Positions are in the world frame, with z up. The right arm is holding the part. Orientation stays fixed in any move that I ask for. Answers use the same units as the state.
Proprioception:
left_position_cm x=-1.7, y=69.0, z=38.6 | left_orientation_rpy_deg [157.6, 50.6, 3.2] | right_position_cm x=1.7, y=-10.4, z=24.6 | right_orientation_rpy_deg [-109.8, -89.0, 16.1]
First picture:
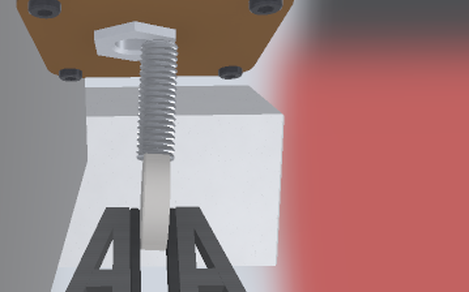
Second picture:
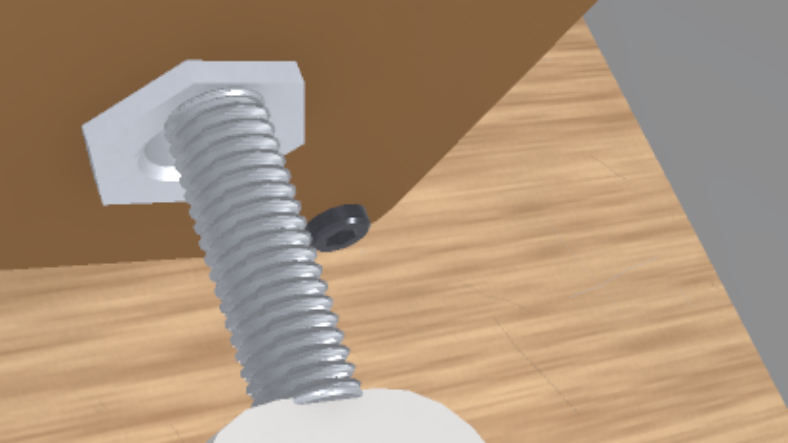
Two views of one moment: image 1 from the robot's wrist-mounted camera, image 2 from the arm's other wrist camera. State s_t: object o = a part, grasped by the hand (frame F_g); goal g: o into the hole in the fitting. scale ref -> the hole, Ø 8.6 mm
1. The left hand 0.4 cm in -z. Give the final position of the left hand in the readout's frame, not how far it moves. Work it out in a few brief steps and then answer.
Now at x=-1.7, y=69.0, z=38.6
Move by x=0.0, y=0.0, z=-0.4
x: -1.7 + 0.0 = -1.7
y: 69.0 + 0.0 = 69.0
z: 38.6 - 0.4 = 38.2
Answer: x=-1.7, y=69.0, z=38.2

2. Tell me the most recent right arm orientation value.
[-109.8, -89.0, 16.1]
